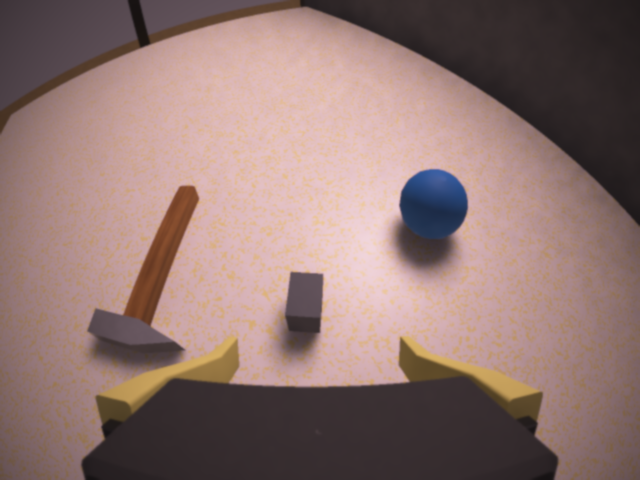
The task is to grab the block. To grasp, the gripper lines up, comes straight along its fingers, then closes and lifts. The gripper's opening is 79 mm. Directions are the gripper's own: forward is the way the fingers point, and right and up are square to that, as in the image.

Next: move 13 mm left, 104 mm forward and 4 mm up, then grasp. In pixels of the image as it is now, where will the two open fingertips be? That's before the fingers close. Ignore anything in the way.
(253, 305) and (351, 305)

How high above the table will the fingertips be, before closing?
24 mm

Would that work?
Yes
